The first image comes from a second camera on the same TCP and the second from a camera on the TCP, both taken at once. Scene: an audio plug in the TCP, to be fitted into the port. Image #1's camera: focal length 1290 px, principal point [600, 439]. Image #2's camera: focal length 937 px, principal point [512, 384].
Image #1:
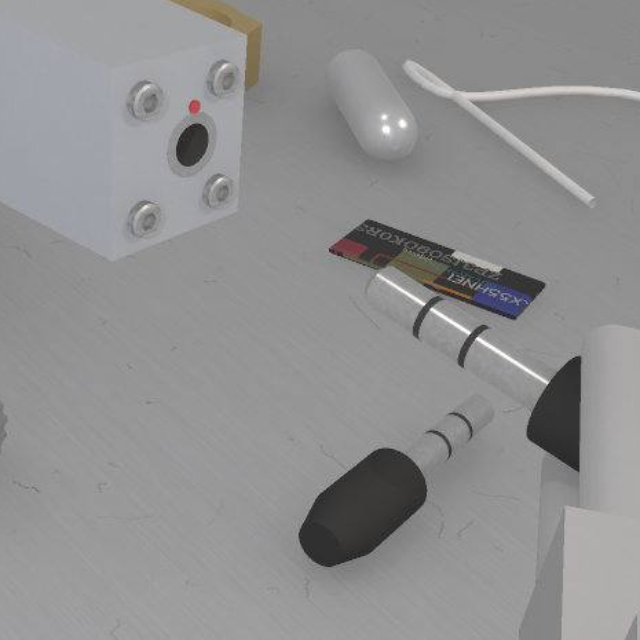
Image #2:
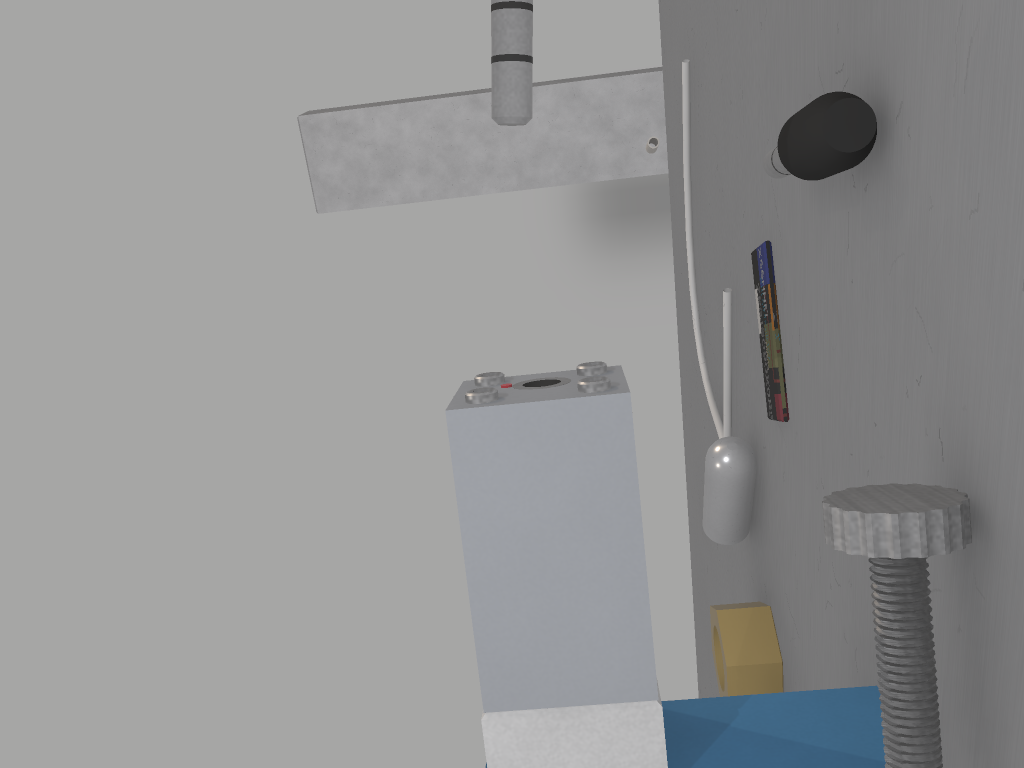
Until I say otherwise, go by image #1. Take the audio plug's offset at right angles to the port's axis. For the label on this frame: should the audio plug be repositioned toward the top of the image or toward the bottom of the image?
Top
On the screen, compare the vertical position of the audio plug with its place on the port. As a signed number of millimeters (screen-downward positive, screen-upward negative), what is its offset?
+6 mm
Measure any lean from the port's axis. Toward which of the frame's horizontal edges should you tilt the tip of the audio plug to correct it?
Toward the bottom edge
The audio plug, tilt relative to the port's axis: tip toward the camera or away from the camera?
toward
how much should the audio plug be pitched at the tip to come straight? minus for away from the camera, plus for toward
-3°
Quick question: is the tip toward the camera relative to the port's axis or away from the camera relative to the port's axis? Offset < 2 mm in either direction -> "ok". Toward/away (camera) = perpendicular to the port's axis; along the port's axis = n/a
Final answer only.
toward
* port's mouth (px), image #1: [192, 145]
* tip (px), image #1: [375, 283]
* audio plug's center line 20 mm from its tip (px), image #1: [493, 359]
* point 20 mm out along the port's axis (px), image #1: [295, 194]
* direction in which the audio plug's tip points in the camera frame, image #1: [-0.82, -0.52, 0.24]
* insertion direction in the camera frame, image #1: [-0.85, -0.43, 0.30]
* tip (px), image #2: [511, 124]
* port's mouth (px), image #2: [541, 383]
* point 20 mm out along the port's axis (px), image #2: [529, 269]
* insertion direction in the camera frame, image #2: [0.11, 0.98, 0.17]
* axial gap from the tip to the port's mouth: 43 mm
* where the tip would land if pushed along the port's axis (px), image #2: [541, 395]
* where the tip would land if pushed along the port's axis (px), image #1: [137, 164]
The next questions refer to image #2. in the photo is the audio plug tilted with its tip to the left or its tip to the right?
left
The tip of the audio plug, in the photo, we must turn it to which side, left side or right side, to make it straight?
right
